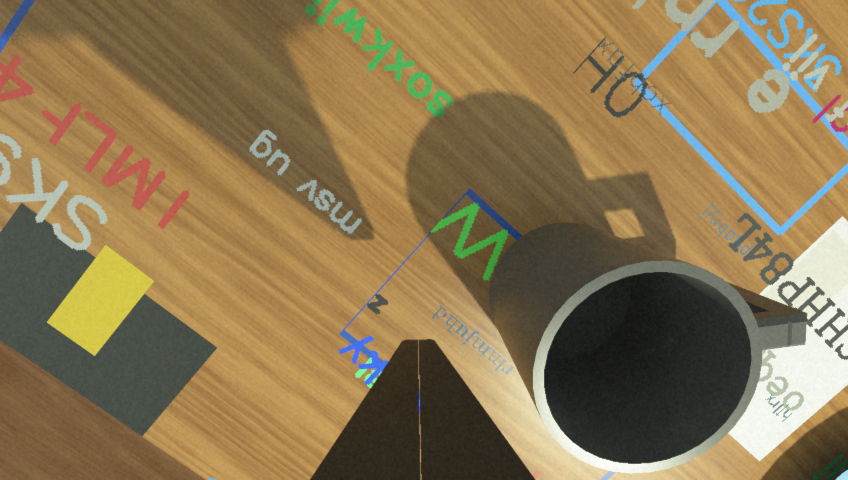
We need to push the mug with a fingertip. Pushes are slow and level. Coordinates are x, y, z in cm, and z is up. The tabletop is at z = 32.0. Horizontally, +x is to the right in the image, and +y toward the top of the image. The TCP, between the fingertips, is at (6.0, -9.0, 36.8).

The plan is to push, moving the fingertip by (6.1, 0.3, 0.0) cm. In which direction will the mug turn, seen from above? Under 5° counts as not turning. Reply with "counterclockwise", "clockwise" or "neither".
neither

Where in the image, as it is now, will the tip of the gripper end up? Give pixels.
(573, 334)

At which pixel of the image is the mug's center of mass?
(602, 317)
